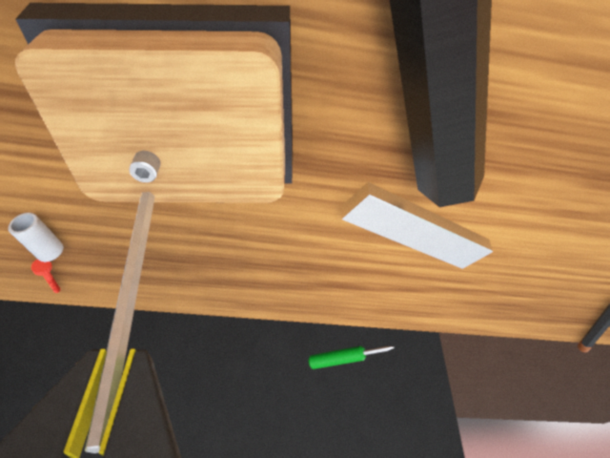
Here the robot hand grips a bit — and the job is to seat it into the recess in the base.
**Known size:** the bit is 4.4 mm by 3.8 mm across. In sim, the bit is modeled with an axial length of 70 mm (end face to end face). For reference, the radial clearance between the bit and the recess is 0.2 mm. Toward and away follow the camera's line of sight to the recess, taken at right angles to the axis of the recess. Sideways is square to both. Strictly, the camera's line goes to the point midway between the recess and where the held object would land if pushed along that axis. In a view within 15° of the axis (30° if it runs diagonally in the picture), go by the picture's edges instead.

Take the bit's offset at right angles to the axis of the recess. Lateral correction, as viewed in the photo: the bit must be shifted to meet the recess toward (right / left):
Left
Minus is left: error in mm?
3.9 mm
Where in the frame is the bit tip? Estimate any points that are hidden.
x=147, y=196
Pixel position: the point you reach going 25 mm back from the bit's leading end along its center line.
x=134, y=261
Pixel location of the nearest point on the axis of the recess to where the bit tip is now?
x=134, y=191
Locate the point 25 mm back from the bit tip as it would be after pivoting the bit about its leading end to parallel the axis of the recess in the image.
x=123, y=260
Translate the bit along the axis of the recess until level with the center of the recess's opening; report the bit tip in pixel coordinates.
x=154, y=178
